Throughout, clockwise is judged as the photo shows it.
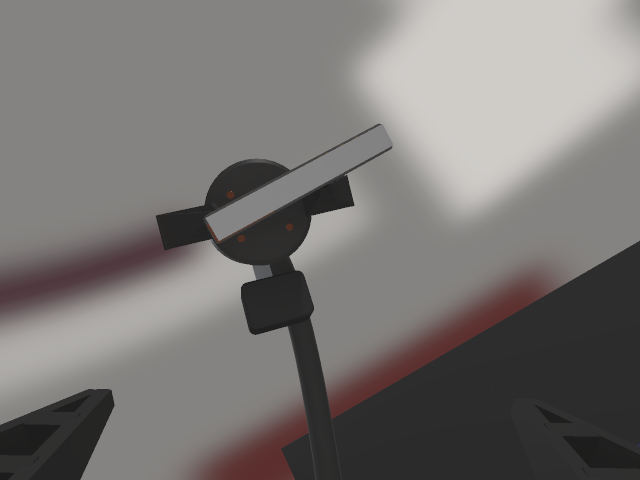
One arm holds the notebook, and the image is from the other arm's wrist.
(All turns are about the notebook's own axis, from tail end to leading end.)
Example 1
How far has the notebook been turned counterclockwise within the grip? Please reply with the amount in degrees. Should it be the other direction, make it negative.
16
